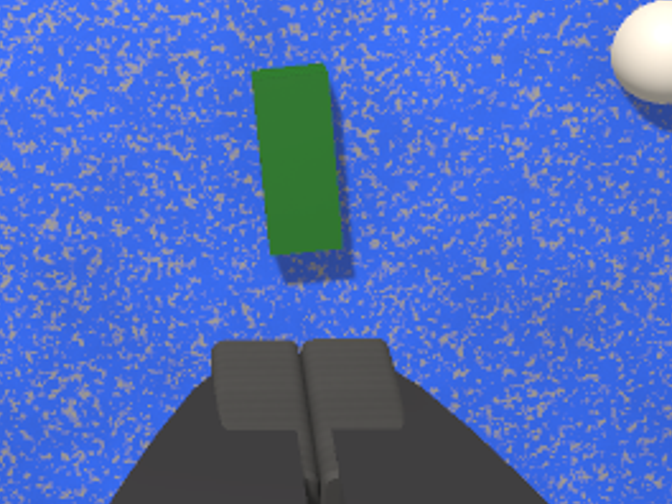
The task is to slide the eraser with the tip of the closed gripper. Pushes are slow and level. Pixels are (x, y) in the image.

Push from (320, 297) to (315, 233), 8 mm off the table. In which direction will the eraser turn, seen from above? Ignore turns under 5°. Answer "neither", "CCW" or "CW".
neither
